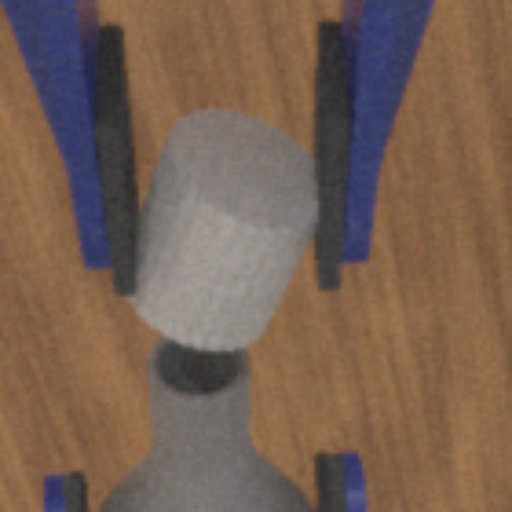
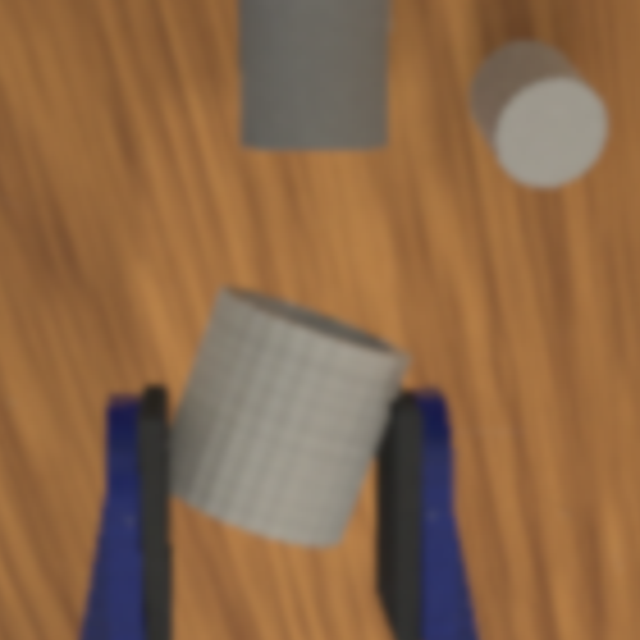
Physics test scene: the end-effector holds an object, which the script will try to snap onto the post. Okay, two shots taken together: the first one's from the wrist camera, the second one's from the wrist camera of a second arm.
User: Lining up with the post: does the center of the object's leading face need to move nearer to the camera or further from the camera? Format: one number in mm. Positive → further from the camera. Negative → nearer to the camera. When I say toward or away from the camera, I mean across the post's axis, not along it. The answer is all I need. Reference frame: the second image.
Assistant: 3.3
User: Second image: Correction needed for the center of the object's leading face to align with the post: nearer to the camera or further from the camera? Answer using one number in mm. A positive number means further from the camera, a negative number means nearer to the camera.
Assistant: 3.3
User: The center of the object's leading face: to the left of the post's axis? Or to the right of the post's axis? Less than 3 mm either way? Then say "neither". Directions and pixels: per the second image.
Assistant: neither
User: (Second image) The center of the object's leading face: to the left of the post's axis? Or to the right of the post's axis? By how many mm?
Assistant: 0.2 mm right
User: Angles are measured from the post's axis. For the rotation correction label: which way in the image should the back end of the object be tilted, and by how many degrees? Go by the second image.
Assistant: Right, 20.3°
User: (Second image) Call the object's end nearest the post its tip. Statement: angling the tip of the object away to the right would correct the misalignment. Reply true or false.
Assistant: false
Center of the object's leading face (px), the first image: (195, 292)
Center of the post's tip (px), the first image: (198, 363)
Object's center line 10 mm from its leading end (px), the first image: (225, 223)
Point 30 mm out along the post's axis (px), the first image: (190, 156)
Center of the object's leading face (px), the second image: (316, 321)
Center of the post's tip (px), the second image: (314, 148)
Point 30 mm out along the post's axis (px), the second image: (314, 486)
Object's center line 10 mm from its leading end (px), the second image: (276, 428)
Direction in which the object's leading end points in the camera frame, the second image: [0.35, -0.92, -0.18]
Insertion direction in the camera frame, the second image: [0.00, -0.98, -0.20]
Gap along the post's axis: 14.6 mm
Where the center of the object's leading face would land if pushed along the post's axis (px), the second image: (316, 149)
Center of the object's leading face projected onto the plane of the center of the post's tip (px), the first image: (199, 383)
